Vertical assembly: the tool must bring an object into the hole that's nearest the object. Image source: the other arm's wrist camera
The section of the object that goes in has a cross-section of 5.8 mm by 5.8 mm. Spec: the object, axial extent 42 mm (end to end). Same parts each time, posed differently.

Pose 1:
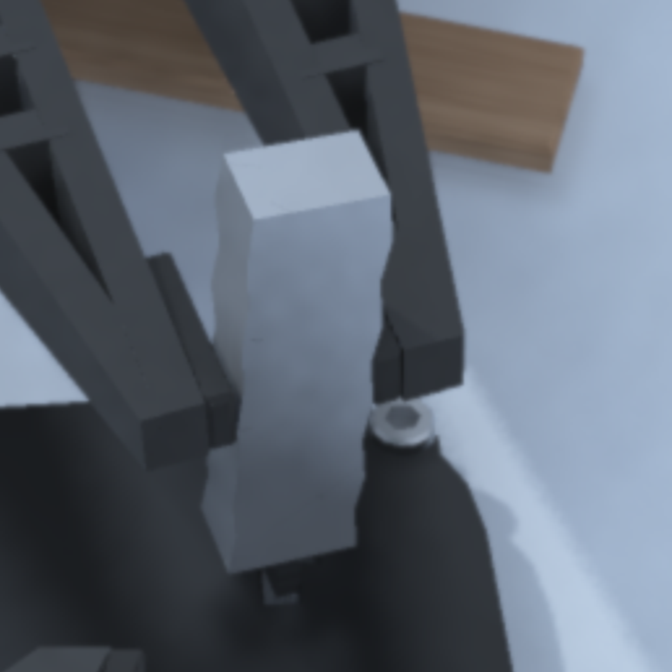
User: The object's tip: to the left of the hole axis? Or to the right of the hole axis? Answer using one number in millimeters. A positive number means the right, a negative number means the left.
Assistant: -0.2
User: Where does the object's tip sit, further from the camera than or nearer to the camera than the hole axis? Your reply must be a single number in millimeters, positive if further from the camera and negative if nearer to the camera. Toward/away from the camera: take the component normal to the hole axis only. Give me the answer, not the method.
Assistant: -0.3
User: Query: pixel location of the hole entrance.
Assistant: [277, 568]

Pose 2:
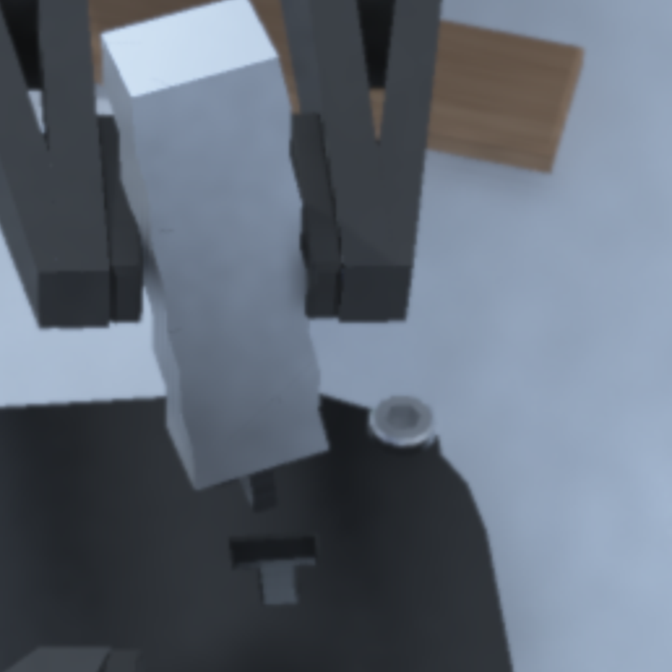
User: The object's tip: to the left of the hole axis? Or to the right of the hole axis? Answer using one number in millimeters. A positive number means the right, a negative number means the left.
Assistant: -1.8
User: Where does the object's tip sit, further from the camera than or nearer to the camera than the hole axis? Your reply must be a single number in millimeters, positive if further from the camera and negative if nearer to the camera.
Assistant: -1.4
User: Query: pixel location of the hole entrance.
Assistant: [277, 568]

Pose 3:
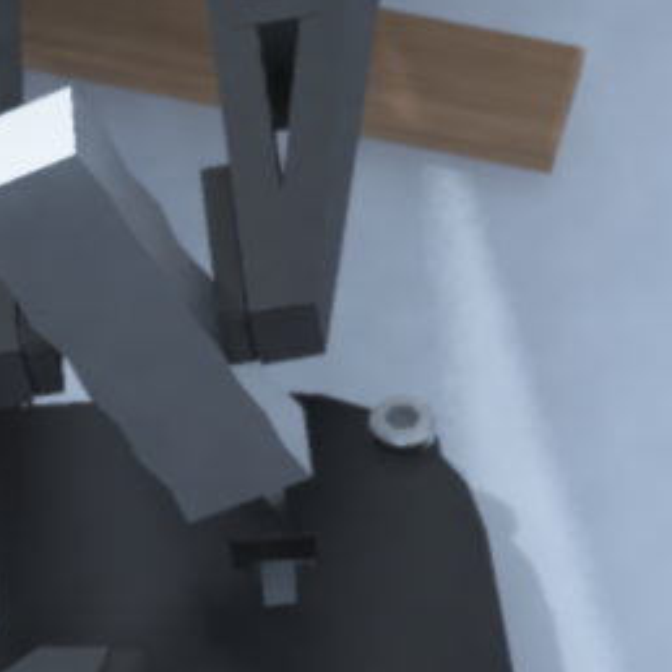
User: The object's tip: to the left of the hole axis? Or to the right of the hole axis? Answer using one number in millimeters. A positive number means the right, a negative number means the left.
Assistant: -0.2
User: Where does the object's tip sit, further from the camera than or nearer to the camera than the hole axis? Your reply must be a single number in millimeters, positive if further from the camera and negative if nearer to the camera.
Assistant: 1.9
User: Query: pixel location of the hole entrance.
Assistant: [277, 568]

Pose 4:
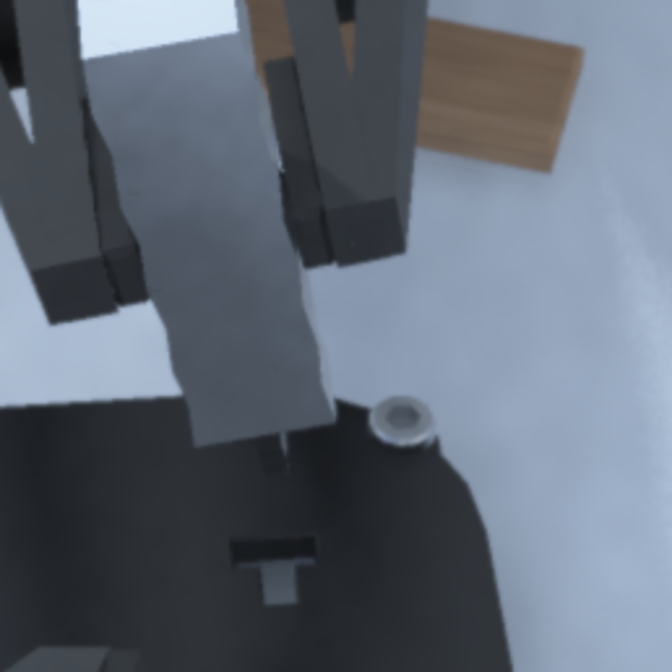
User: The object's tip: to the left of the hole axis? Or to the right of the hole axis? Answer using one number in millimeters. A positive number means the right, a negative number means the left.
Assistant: -0.3
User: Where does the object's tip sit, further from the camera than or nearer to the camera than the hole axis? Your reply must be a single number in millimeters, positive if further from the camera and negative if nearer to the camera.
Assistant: -1.4
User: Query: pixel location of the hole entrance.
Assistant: [277, 568]

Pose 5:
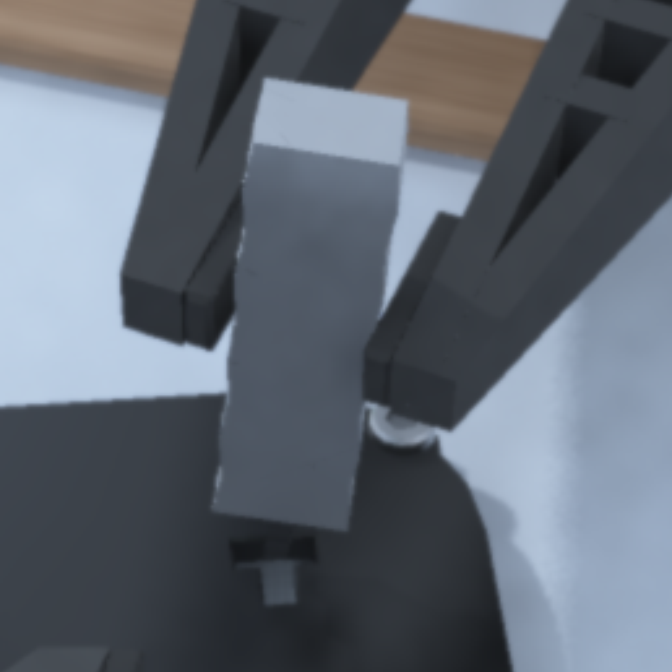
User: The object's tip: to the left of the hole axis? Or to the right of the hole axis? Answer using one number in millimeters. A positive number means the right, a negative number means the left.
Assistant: 0.1
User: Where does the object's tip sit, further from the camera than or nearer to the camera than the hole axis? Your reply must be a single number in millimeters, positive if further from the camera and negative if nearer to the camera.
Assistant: 0.0
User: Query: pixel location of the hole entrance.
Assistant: [277, 568]

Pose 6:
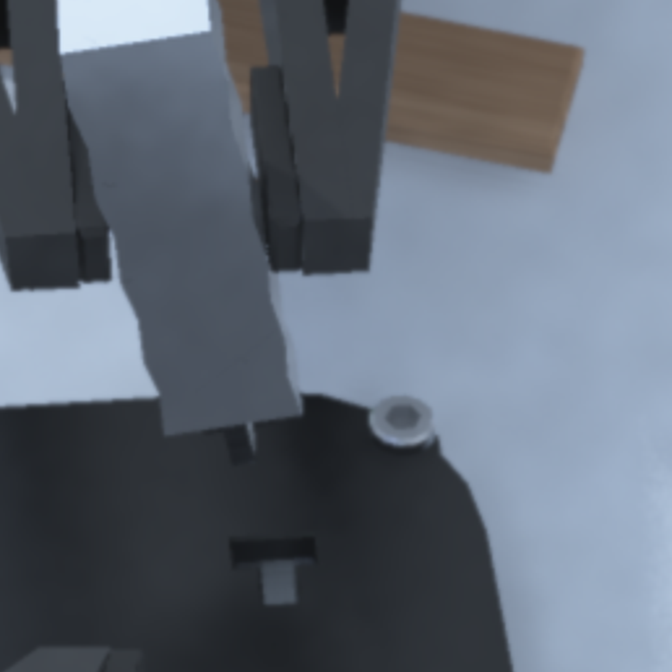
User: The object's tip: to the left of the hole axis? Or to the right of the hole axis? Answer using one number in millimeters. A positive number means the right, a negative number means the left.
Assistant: -2.7
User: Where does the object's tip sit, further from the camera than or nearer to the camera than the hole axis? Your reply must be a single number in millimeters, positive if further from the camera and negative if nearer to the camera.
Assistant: 3.6
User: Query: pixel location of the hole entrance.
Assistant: [277, 568]

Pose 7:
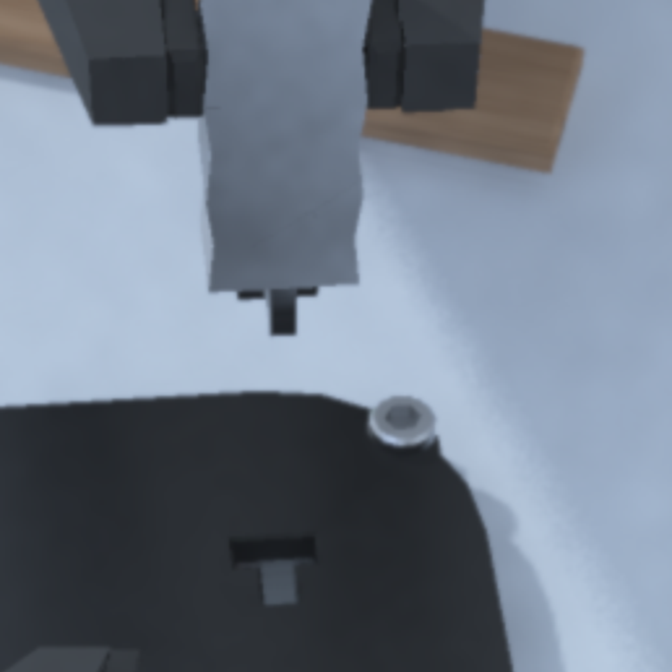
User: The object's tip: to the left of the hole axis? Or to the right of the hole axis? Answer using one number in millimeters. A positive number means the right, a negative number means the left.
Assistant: 0.0
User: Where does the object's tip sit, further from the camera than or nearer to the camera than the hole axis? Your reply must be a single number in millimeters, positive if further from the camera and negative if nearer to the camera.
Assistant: 0.0
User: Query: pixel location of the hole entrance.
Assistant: [277, 568]

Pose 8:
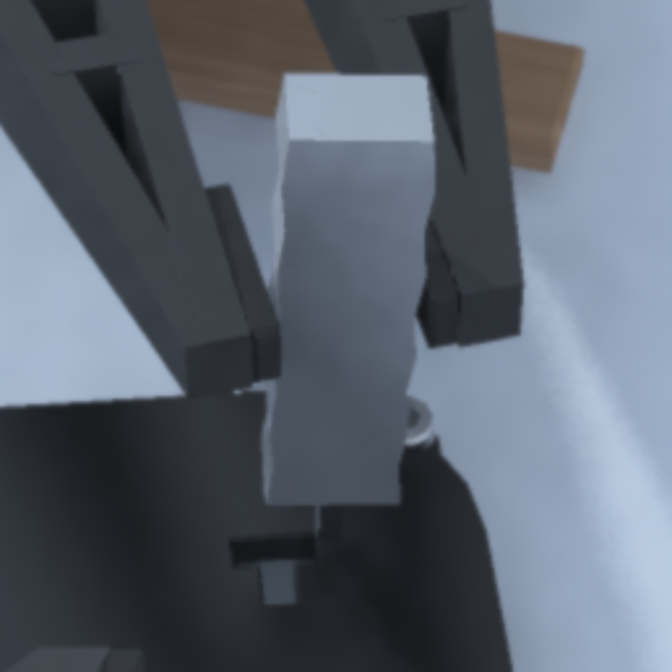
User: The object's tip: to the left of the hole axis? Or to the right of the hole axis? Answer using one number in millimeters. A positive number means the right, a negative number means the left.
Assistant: 3.8
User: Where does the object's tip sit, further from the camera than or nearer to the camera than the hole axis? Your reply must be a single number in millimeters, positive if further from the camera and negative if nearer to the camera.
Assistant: 2.7
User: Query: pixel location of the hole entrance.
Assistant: [277, 568]
